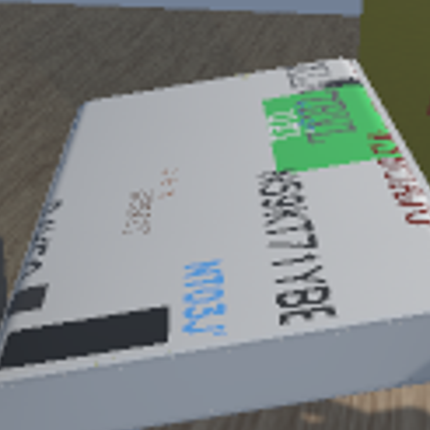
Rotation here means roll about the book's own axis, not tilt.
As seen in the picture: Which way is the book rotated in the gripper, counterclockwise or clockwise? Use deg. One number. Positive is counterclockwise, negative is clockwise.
9.4
